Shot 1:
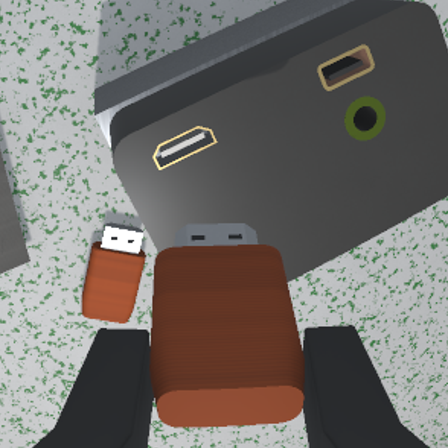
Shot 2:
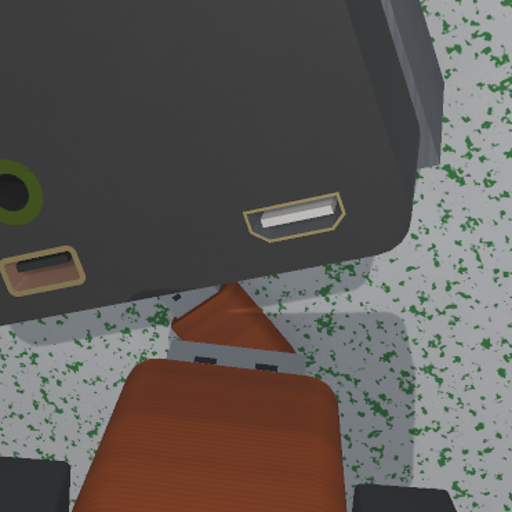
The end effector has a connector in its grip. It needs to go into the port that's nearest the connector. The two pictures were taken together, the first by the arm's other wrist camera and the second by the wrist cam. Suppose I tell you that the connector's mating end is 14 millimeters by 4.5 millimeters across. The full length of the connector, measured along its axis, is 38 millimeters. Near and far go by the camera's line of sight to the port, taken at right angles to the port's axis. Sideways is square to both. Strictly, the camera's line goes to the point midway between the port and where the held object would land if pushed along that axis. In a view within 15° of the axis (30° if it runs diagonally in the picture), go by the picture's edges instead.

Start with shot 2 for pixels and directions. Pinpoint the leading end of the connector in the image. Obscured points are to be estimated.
(236, 366)
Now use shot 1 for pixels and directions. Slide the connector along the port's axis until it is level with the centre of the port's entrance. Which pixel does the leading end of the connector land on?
(181, 164)
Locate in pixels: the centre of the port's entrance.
(183, 145)
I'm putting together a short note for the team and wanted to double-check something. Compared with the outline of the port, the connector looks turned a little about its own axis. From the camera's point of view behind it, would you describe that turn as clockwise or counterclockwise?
Clockwise
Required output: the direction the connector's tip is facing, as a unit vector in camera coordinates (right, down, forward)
[-0.06, -0.42, 0.90]
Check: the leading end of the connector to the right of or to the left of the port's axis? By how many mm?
2 mm left
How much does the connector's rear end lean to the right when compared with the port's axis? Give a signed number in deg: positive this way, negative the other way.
-12
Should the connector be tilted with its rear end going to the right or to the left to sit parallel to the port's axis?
Right
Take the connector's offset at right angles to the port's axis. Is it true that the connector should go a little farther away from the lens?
No
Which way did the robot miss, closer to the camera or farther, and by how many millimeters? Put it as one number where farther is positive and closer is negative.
+4 mm
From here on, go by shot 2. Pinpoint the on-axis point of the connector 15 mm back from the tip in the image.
(225, 441)
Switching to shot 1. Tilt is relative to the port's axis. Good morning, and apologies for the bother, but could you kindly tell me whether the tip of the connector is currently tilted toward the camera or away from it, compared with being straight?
Toward
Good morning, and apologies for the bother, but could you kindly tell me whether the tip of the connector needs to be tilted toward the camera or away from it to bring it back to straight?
Away
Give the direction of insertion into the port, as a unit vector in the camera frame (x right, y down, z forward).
[-0.20, -0.22, 0.95]
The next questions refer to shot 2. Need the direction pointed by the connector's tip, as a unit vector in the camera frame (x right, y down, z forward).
[0.07, -0.07, 1.00]
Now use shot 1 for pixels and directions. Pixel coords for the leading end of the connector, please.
(215, 233)
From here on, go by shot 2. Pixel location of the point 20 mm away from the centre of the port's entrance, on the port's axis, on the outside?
(269, 291)
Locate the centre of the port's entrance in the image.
(295, 219)
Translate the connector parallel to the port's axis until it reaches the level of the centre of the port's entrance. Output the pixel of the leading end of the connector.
(301, 192)
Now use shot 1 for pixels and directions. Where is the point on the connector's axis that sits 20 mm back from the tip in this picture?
(222, 311)
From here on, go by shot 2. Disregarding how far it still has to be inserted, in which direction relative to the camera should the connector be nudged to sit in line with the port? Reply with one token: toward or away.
away
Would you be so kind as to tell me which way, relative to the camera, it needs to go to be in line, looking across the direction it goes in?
Away from the camera
